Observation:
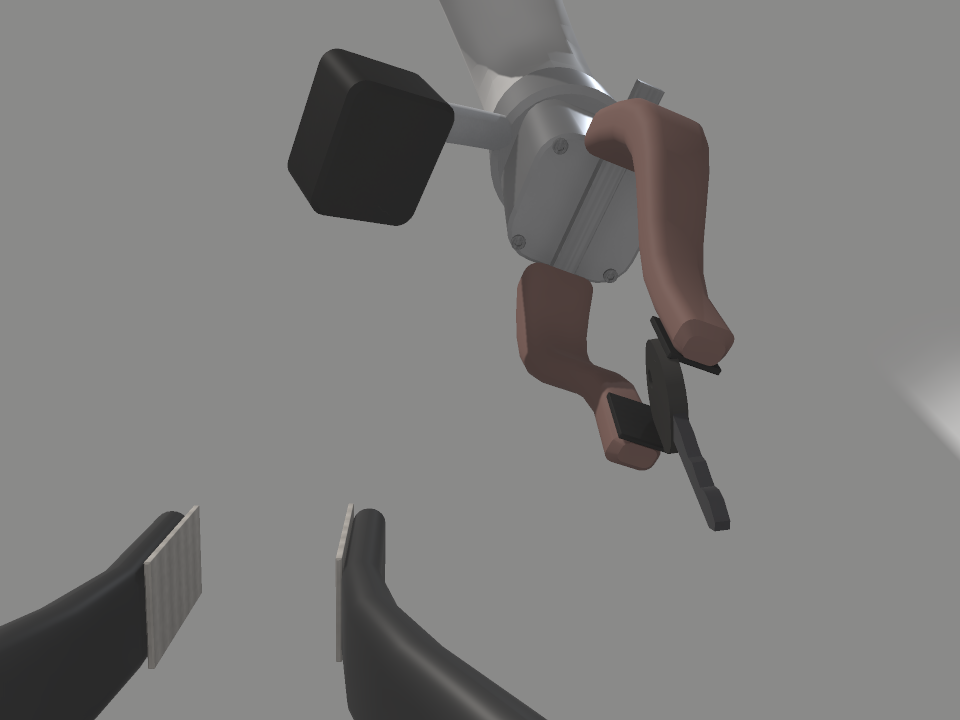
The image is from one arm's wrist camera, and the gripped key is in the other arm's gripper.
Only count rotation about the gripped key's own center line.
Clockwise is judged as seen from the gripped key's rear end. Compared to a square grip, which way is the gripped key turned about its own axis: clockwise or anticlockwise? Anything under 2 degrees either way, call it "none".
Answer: Clockwise
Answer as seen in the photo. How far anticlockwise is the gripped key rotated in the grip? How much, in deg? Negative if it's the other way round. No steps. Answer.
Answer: 31
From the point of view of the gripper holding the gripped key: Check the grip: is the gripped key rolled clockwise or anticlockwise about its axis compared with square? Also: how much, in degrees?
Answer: 31 degrees clockwise
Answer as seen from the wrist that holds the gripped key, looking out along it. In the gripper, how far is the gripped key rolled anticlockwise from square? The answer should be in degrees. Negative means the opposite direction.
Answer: -31
